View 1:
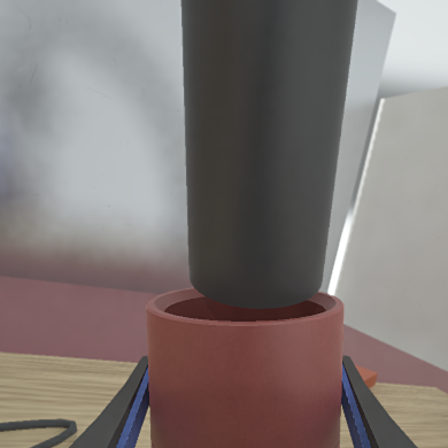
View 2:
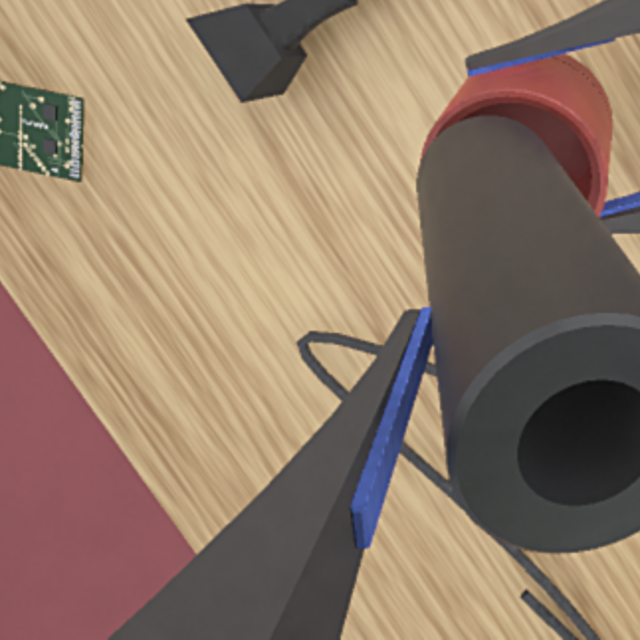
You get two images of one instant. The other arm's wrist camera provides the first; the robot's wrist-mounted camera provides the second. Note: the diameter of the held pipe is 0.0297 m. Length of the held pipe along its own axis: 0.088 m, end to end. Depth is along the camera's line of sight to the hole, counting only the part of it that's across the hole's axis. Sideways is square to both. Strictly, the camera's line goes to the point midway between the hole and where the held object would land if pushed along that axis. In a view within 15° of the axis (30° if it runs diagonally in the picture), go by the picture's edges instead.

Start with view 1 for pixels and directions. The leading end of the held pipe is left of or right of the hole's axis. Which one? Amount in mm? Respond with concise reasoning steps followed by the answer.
Tip at [255, 274], hole at [245, 299]
Gap along the axis ≈ 4.9 mm
Pushed straight in, it lands at [255, 295]
Its miss has a component of 10.4 px right
Scale that way ≈ 4.53 px/mm
Offset = 10.4 / 4.53 = 2.3 mm
Answer: 2.3 mm right
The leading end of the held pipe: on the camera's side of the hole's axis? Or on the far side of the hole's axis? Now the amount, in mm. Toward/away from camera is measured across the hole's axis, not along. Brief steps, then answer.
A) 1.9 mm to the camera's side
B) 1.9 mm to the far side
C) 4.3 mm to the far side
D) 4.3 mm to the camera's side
View 1: tip at [255, 274], hole at [245, 299]
View 2: tip at [487, 183], hole at [513, 180]
Let g be the gap along the axis, d the offset away from view 1's camera, and s the offset to the right in view 1
s ≈ 2.3 mm
In view 1 it looks 5.6 mm out along the axis: 0.98 g + 0.2 d = 5.6
In view 2 it looks -4.9 mm across the axis (right is positive): -0.85 d - 0.53 s = -4.9
Solving: g = 4.8 mm, d = 4.3 mm
Answer: C
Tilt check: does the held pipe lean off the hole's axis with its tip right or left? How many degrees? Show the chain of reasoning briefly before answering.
Tip at [255, 274]
50 mm back along its center line: [268, 15]
If it were straight, that would be at [256, 36]
The difference has a component of 10.2 px right
At about 5.26 px/mm, that's 10.2 / 5.26 = 1.9 mm
Its back end leans asin(1.9 / 50) = 2° that way, so its tip points left
Answer: 2° left
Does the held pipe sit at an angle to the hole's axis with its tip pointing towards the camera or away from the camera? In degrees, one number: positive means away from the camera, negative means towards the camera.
19
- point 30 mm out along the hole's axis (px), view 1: [245, 156]
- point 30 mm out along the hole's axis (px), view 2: [488, 248]
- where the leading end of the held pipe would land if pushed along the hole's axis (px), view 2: [491, 173]
